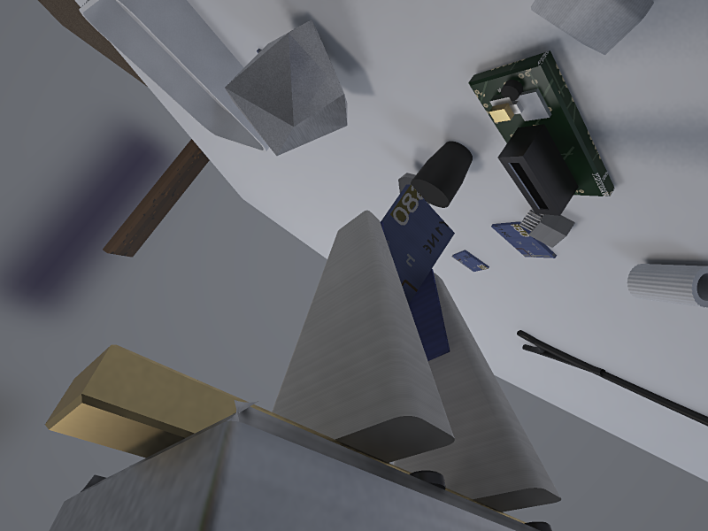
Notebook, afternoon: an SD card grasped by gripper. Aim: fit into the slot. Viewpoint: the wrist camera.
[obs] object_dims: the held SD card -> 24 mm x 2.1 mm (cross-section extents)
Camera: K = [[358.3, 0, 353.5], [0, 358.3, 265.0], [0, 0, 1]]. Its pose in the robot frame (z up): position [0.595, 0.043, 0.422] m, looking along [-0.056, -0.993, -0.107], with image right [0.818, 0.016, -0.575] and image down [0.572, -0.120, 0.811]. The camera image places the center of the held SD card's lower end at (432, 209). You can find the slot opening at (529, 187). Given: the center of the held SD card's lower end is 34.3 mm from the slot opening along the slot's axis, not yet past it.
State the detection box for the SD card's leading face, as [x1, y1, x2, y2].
[406, 184, 455, 232]
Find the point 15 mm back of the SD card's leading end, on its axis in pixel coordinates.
(405, 248)
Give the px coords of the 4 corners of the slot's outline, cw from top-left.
(509, 163), (518, 163), (548, 209), (539, 208)
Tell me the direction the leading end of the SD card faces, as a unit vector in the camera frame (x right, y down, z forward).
[0.56, -0.82, 0.13]
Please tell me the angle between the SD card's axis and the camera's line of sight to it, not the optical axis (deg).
68
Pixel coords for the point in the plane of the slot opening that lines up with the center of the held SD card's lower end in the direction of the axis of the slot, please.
(491, 124)
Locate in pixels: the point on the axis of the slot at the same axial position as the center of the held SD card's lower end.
(479, 263)
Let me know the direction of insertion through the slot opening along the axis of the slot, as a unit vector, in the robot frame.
[0.00, 0.00, -1.00]
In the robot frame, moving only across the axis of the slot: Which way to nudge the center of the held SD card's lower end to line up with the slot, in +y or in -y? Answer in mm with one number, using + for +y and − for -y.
-18.0
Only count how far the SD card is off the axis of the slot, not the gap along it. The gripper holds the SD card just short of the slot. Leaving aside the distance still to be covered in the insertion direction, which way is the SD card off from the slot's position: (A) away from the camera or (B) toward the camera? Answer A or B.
B
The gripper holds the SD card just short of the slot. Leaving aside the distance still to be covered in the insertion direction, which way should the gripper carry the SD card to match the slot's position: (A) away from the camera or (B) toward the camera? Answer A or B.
A
